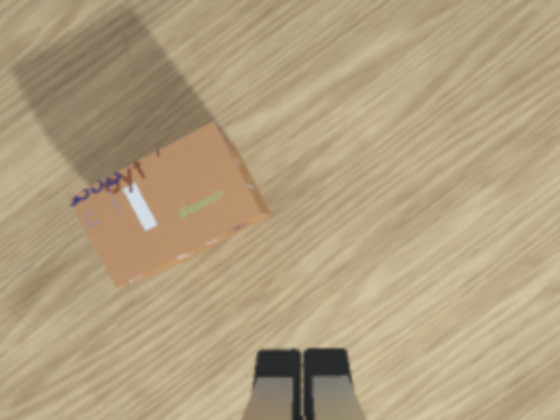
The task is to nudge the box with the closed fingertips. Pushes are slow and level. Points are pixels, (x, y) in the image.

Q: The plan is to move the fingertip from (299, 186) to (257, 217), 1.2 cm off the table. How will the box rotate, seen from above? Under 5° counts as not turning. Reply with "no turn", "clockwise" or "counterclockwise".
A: clockwise
